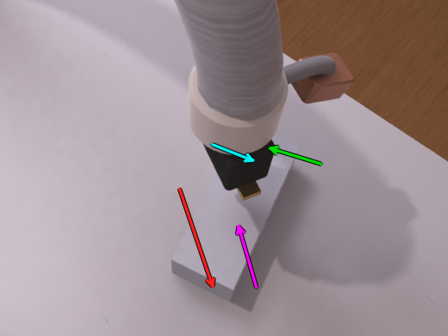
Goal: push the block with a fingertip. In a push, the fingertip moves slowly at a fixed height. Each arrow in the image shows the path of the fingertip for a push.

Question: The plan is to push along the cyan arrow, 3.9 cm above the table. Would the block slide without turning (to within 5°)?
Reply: No
